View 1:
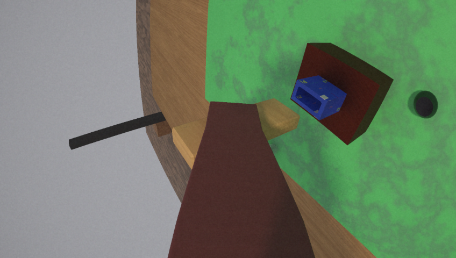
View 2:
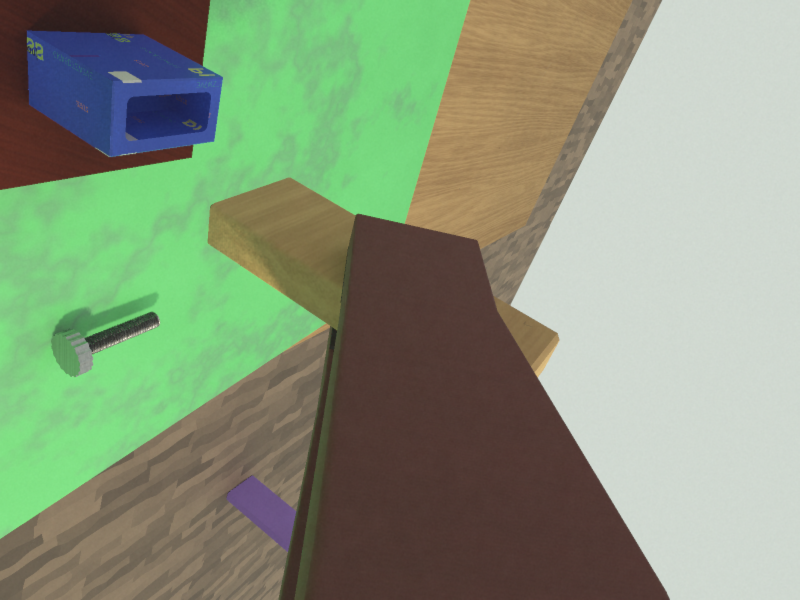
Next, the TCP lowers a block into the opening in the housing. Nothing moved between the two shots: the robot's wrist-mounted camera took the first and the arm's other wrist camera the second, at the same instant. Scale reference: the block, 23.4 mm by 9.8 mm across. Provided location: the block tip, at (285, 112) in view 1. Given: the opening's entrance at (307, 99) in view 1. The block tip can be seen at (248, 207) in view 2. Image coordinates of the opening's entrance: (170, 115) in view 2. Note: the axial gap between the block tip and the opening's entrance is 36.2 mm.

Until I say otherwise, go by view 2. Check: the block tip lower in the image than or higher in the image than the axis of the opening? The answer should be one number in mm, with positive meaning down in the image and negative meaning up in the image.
8.6

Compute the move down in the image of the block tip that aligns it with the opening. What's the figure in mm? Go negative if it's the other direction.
-8.6

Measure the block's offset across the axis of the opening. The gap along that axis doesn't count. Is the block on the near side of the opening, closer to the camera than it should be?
Yes

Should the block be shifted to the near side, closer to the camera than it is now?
No

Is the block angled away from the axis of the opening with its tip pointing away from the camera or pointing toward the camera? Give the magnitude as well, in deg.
0°

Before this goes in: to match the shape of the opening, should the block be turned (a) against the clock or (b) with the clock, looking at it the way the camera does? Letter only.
b

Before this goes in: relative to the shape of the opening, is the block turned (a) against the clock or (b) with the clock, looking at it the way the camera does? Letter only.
a
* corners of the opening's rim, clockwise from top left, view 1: (298, 85), (322, 102), (317, 114), (294, 97)
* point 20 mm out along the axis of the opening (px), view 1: (290, 105)
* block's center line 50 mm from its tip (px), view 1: (215, 136)
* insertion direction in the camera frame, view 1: [0.83, -0.28, 0.49]
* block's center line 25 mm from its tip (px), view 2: (339, 264)
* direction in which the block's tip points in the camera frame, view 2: [-0.80, -0.50, 0.33]
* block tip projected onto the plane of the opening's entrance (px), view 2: (136, 137)
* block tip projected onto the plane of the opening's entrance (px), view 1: (318, 101)

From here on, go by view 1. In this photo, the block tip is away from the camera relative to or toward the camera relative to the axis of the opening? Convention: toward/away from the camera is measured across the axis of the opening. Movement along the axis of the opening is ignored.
toward

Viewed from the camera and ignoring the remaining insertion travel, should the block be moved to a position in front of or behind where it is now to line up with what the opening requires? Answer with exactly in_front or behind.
behind
